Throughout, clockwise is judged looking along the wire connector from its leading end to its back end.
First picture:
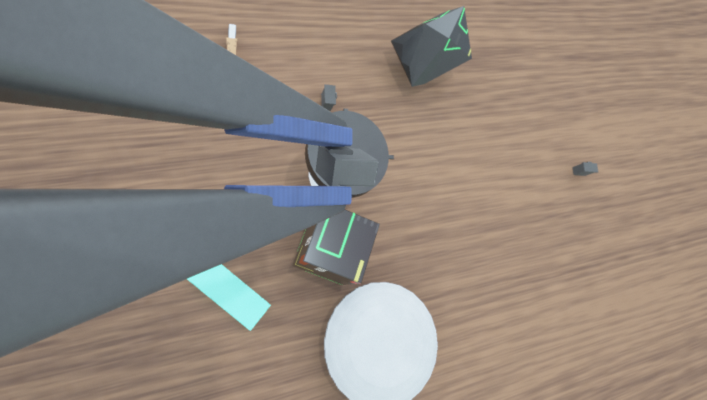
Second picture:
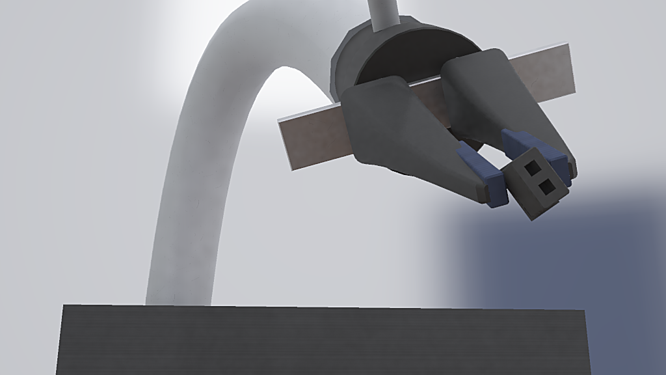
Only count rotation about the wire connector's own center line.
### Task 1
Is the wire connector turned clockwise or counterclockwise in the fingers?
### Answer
Counterclockwise
